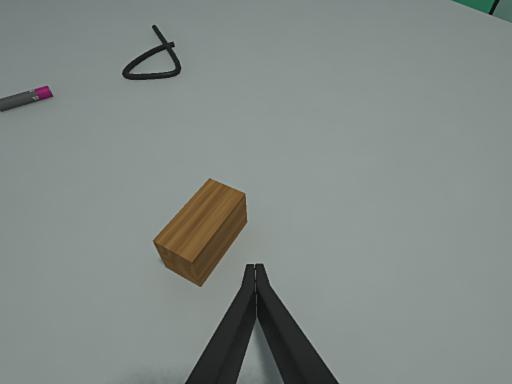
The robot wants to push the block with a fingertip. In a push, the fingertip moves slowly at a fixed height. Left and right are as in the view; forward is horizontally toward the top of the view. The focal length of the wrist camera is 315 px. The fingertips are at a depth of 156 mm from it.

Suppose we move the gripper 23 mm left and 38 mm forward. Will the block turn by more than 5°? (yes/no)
yes

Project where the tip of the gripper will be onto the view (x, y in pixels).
(216, 217)

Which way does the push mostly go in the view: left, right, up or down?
up

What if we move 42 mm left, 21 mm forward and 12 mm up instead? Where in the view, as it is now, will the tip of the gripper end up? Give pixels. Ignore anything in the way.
(173, 232)

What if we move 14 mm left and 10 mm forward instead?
(229, 260)

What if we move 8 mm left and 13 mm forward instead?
(240, 256)

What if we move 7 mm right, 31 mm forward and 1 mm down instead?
(268, 227)

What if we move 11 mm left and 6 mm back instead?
(231, 289)

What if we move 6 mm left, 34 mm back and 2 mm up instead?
(241, 351)
